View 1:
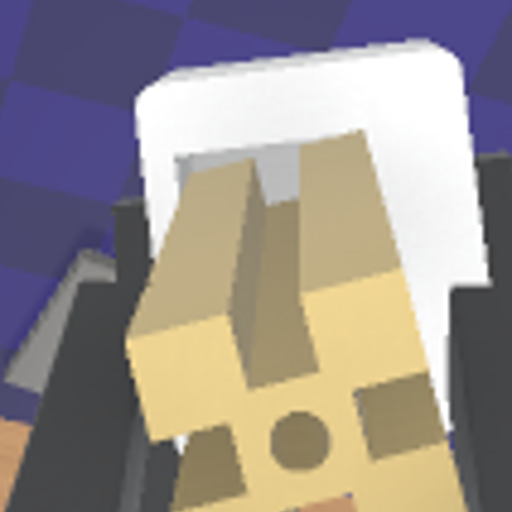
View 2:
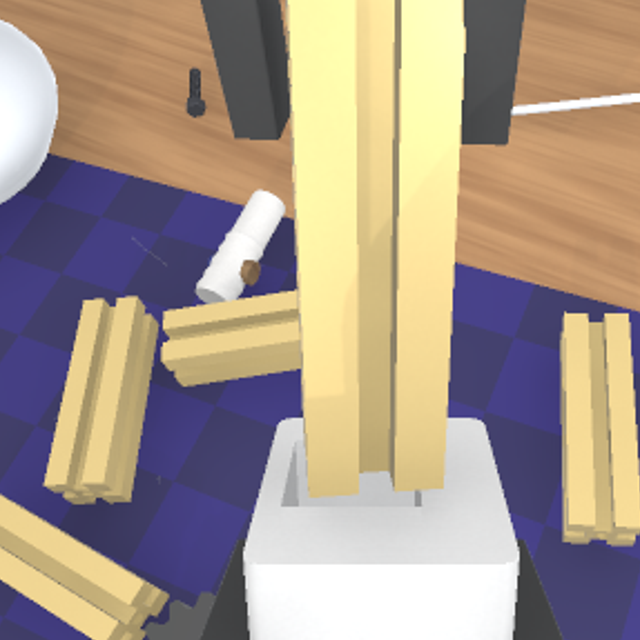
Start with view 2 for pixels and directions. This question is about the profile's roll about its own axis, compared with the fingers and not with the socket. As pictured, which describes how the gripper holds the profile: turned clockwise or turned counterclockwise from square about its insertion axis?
It's held turned counterclockwise from square.
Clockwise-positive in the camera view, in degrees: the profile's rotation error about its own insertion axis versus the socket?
-7°
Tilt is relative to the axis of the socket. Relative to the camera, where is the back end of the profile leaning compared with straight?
Toward the camera
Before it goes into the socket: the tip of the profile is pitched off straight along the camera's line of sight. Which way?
Away from the lens
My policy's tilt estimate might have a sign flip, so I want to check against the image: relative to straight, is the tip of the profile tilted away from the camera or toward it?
The tip is tilted away from the camera.
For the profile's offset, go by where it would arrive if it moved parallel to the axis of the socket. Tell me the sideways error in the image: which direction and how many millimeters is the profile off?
Right, 2.5 mm
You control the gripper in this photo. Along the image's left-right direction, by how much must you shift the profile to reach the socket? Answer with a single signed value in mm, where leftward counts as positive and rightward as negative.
+2.5 mm
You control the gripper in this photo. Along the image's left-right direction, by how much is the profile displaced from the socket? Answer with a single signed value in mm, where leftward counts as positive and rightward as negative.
-2.5 mm
